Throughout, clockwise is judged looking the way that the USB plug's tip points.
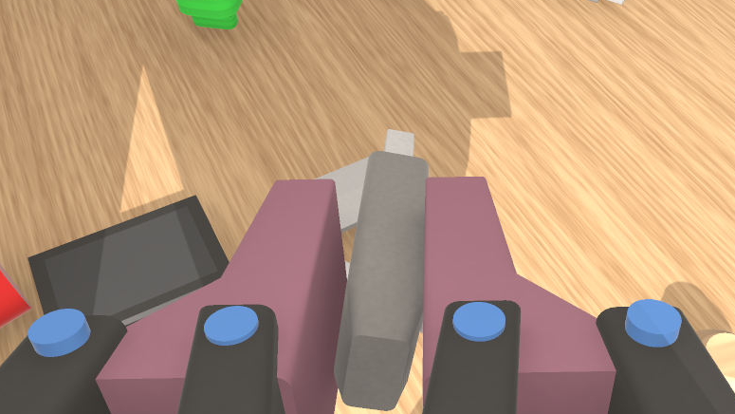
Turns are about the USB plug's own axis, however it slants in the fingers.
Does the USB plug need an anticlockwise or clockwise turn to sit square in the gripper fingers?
Anticlockwise
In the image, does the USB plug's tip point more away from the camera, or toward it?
Away
